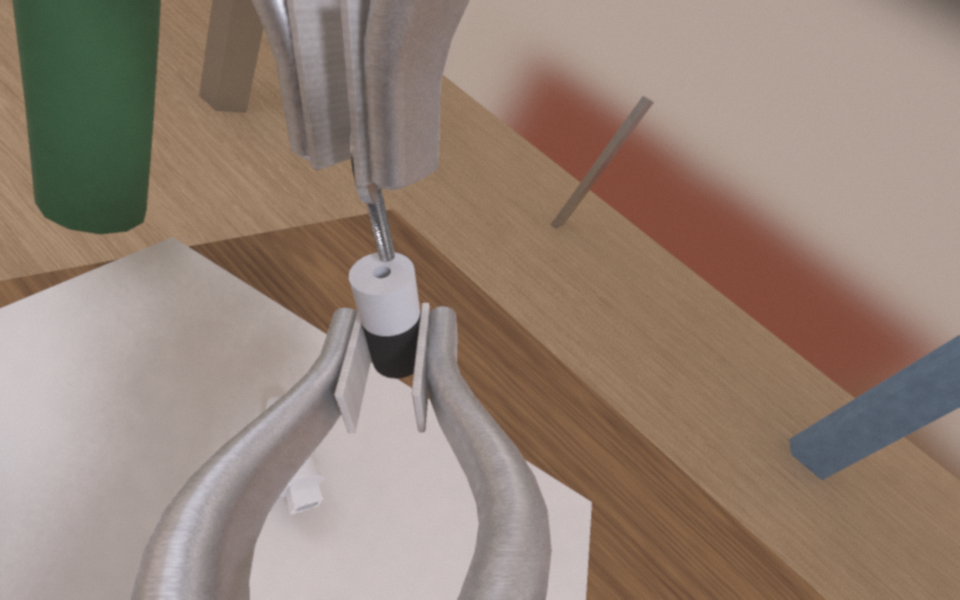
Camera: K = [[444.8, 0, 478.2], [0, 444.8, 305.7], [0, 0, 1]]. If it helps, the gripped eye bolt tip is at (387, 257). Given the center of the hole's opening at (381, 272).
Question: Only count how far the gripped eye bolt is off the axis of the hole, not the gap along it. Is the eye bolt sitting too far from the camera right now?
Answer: Yes
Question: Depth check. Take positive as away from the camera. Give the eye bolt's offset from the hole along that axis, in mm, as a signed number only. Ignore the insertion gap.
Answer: +3
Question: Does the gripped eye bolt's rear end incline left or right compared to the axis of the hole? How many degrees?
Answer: left, 1 deg
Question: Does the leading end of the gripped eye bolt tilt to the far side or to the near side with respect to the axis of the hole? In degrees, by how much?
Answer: near side, 1 deg
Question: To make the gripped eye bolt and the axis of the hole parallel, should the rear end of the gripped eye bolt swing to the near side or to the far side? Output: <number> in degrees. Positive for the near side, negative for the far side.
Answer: 1
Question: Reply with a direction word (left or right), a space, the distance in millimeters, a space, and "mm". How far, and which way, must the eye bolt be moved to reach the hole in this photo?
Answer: left 2 mm
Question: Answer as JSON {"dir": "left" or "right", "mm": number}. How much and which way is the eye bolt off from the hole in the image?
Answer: {"dir": "right", "mm": 2}
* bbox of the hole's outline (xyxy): [372, 266, 390, 278]
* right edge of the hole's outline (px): (390, 270)
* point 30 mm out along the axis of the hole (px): (358, 157)
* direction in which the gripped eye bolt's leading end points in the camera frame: [0.02, 0.71, 0.71]
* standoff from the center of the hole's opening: 2 mm
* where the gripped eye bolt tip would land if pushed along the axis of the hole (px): (388, 263)
